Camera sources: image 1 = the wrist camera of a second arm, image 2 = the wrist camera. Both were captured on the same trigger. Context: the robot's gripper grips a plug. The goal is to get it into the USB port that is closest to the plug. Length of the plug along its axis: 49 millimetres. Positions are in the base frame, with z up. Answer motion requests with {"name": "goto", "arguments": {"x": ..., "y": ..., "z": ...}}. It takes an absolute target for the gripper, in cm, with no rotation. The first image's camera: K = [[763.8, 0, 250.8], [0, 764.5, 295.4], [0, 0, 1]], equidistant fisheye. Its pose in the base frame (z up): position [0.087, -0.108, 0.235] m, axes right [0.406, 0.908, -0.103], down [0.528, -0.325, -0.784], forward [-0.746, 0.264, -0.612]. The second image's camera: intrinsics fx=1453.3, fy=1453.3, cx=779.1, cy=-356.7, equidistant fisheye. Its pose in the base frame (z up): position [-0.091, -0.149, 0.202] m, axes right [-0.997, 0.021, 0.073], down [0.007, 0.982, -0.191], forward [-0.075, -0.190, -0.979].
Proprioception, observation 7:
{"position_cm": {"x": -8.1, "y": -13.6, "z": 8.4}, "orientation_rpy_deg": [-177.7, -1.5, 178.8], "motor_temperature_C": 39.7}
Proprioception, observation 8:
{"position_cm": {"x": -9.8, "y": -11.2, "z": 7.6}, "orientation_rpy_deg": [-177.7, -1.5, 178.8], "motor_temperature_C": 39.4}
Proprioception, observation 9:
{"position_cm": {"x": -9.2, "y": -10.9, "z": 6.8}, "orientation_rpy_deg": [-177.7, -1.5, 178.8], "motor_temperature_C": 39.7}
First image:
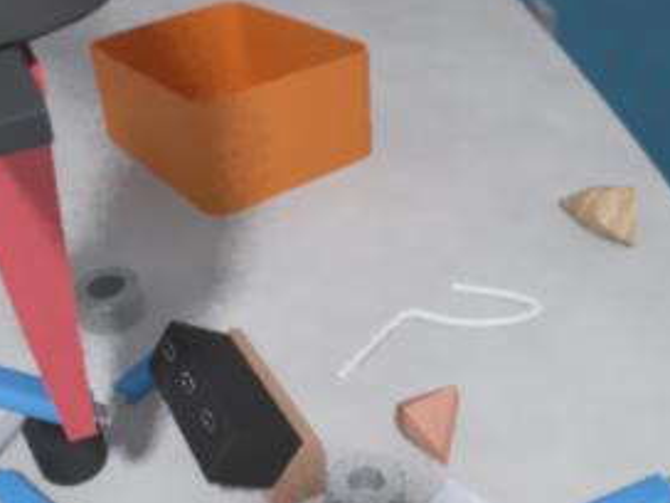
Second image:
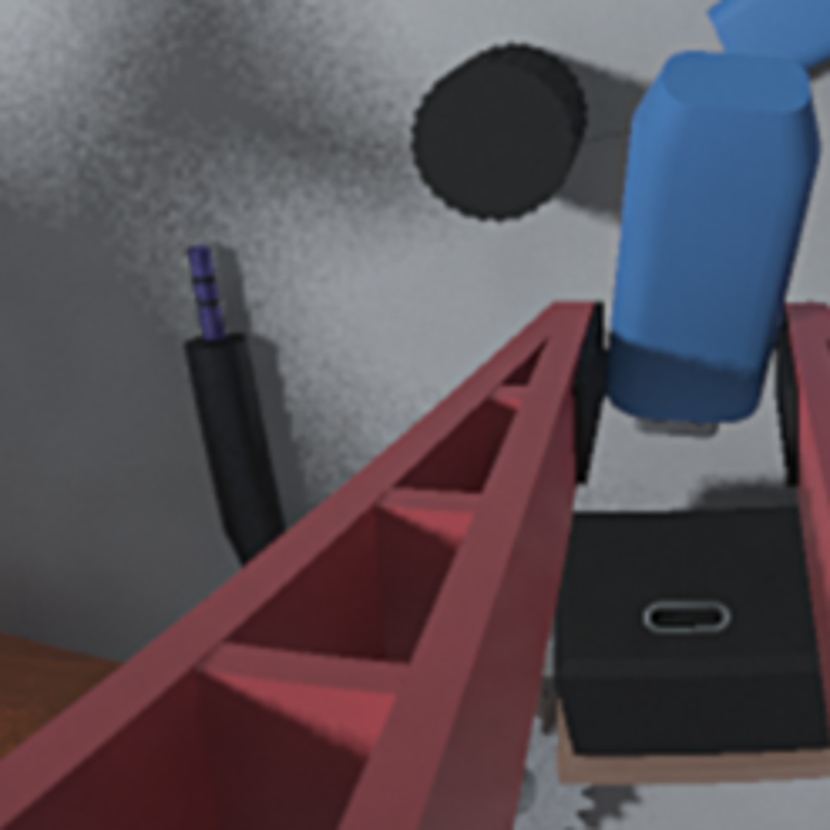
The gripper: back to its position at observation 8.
{"name": "goto", "arguments": {"x": -9.8, "y": -11.2, "z": 7.6}}

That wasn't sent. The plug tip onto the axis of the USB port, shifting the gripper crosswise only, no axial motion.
{"name": "goto", "arguments": {"x": -9.2, "y": -10.6, "z": 7.1}}

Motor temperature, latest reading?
39.7 C

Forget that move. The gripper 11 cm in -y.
{"name": "goto", "arguments": {"x": -9.2, "y": -21.9, "z": 6.8}}
